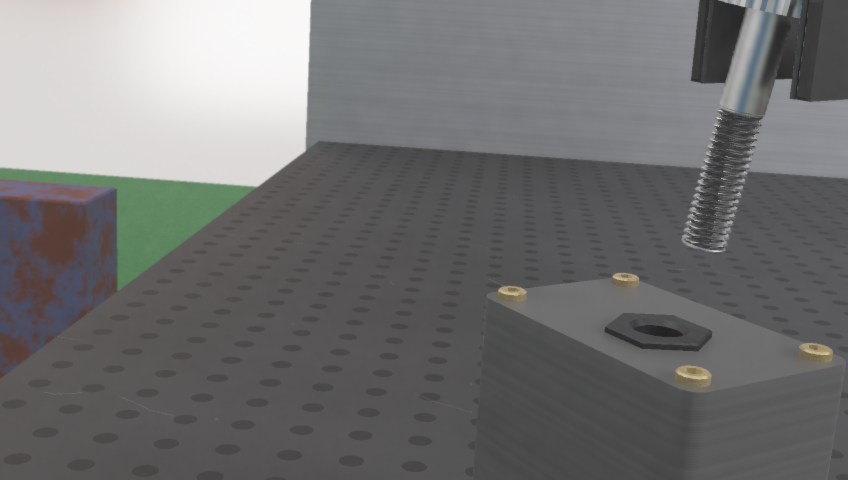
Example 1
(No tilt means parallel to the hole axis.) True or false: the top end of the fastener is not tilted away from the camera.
True
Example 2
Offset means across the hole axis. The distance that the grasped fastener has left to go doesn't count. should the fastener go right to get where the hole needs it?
no
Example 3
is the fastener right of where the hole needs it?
yes
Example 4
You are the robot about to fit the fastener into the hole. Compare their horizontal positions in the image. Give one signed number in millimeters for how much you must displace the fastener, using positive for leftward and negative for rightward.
+7.1 mm
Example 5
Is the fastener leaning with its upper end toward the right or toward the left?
Its upper end is leaning toward the right.
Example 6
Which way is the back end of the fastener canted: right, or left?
It's canted right.
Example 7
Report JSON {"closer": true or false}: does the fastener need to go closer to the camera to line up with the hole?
{"closer": true}
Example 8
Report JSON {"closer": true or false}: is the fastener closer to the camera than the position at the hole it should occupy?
{"closer": false}
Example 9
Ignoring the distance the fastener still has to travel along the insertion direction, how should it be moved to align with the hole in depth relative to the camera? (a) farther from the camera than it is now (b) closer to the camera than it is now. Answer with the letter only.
b
